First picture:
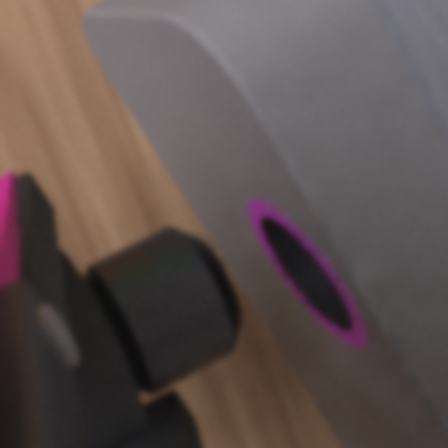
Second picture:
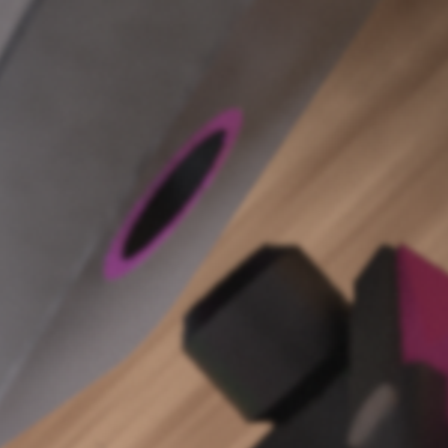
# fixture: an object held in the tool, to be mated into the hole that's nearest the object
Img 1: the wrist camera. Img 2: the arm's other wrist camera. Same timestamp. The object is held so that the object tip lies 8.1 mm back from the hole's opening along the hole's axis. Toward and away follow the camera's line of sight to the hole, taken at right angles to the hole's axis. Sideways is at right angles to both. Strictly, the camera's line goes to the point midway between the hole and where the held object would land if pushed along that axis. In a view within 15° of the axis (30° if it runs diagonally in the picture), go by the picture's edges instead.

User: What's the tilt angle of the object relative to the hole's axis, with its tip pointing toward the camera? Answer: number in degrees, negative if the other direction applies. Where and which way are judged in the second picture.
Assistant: 4
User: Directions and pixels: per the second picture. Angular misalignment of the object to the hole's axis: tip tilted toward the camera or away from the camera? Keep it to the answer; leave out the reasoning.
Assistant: Toward
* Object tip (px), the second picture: [224, 279]
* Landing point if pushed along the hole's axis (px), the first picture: [276, 235]
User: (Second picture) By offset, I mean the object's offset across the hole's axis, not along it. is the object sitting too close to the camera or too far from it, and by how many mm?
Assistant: too far from the camera, 4.1 mm
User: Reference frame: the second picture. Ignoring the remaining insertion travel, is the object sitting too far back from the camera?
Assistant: Yes.
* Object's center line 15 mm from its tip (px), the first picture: [90, 344]
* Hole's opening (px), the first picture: [306, 274]
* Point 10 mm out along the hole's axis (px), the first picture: [233, 331]
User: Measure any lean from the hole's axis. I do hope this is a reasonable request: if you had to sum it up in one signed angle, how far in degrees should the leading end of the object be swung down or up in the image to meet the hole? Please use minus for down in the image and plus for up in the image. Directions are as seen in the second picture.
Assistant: -10°
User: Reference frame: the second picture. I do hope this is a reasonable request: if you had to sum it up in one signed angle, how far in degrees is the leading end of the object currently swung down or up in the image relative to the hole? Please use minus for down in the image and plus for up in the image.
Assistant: +10°
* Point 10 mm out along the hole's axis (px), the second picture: [257, 260]
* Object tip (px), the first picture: [217, 281]
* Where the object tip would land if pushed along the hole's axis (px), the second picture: [159, 228]
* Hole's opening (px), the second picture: [174, 195]
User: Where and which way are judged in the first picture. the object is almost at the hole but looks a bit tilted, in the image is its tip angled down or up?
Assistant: its tip is angled down.
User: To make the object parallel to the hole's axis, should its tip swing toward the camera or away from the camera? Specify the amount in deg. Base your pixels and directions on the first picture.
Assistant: Toward, 5°
